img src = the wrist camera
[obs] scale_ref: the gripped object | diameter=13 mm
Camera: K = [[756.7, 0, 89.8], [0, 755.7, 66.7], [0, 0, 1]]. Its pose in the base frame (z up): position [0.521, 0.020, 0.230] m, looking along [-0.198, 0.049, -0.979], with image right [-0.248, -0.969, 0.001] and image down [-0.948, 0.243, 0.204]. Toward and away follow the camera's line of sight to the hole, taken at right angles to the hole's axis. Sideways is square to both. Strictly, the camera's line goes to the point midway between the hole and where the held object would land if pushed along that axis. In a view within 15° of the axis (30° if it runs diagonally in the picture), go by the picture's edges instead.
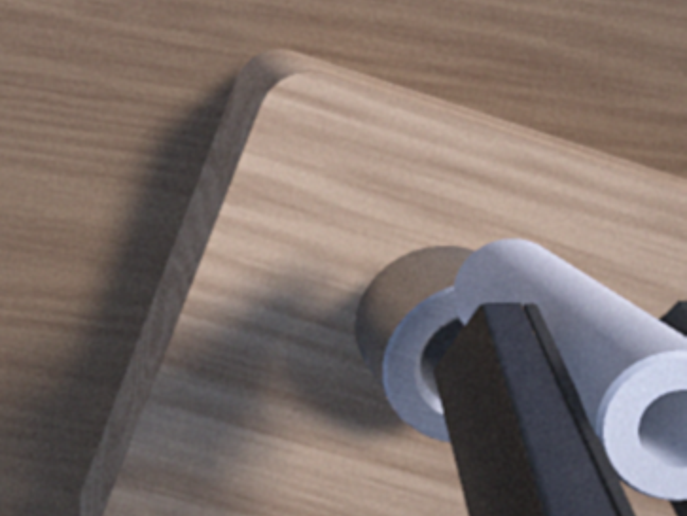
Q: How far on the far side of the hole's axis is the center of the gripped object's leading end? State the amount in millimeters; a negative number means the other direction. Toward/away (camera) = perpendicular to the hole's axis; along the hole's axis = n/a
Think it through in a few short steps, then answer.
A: Tip at [509, 291], hole at [474, 366]
Gap along the axis ≈ 11.7 mm
Pushed straight in, it lands at [461, 248]
Its miss has a component of 100.3 px toward the camera
Scale that way ≈ 6.62 px/mm
Offset = 100.3 / 6.62 = 15.2 mm
So: -15.2

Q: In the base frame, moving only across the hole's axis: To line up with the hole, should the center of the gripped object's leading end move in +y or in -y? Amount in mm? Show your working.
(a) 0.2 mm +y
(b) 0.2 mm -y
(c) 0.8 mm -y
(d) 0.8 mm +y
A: Move right ≈ -9.7 mm, along [0.50, -0.87, 0.00]
Move away from the camera ≈ 15.2 mm, along [-0.87, -0.50, 0.00]
y: -9.7 × -0.87 + 15.2 × -0.5 = 0.8 mm
So: d

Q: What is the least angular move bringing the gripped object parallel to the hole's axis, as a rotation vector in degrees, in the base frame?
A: [1, -6, 0]

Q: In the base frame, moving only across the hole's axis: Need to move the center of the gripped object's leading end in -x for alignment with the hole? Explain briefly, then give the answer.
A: Move right ≈ -9.7 mm, along [0.50, -0.87, 0.00]
Move away from the camera ≈ 15.2 mm, along [-0.87, -0.50, 0.00]
x: -9.7 × 0.5 + 15.2 × -0.87 = -18.1 mm
So: yes

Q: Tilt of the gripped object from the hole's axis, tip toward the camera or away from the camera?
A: away

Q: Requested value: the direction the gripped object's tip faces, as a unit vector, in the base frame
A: [-0.11, -0.03, -0.99]

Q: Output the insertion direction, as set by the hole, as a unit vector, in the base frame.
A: [0.00, 0.00, -1.00]
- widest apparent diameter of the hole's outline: 104 px
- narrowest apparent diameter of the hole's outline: 89 px
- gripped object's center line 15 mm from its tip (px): [584, 352]
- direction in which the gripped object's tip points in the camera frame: [0.05, -0.10, 0.99]
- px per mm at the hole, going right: 7.2
